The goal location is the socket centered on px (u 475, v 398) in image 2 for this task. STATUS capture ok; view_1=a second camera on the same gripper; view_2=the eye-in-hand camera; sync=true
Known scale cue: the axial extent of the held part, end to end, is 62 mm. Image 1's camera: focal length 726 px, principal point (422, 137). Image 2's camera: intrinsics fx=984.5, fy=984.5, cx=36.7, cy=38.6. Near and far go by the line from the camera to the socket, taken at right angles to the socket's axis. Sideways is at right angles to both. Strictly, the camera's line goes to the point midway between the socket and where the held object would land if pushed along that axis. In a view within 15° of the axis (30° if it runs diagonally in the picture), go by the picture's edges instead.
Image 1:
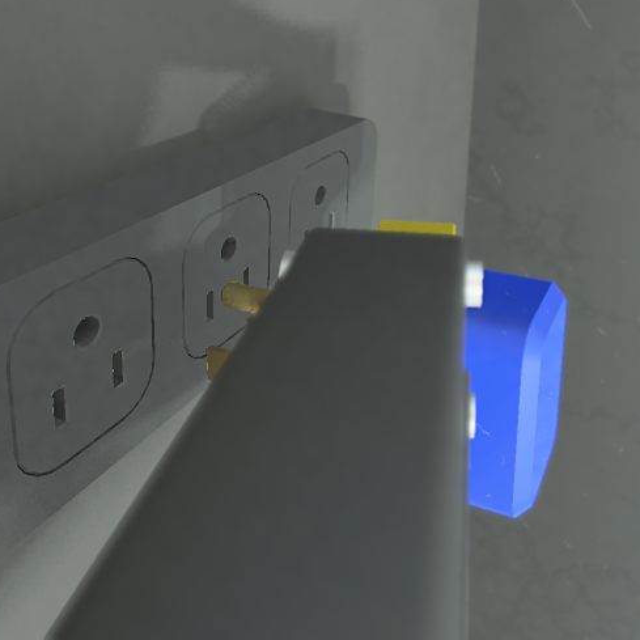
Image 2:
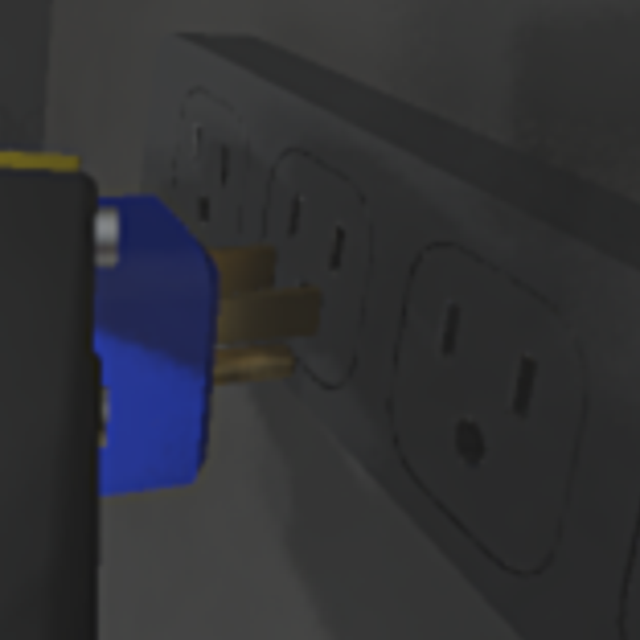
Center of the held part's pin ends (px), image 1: (227, 321)
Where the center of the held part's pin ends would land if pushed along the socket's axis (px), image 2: (370, 317)
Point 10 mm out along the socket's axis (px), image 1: (135, 379)
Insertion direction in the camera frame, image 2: [0.96, 0.03, 0.27]
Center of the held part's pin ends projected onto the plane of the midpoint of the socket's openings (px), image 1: (176, 304)
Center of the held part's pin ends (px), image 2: (292, 320)
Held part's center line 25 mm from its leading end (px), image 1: (344, 349)
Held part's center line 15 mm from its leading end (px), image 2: (189, 331)
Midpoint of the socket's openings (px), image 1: (90, 362)
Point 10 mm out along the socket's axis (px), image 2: (403, 403)
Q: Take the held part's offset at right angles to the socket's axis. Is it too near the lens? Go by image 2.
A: No
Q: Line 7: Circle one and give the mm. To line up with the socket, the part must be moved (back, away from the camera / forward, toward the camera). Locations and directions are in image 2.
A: Forward, toward the camera, 18.8 mm
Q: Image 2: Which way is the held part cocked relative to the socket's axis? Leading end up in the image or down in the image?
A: Up
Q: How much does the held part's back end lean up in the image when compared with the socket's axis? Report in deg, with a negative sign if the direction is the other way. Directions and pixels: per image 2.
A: -2
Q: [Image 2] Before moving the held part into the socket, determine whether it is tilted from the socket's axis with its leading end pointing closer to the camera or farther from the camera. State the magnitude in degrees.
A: 3° closer
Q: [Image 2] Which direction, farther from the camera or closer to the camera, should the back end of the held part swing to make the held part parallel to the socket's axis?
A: Closer
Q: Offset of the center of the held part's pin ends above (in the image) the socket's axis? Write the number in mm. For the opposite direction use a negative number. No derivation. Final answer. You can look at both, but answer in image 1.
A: 14.3
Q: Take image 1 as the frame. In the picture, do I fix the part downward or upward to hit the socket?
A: Fix it downward in the picture.
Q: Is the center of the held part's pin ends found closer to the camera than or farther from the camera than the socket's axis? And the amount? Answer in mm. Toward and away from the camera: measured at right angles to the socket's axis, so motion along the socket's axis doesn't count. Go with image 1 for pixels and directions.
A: 16.2 mm farther
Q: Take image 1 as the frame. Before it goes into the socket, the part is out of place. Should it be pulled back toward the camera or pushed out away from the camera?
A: Pulled back
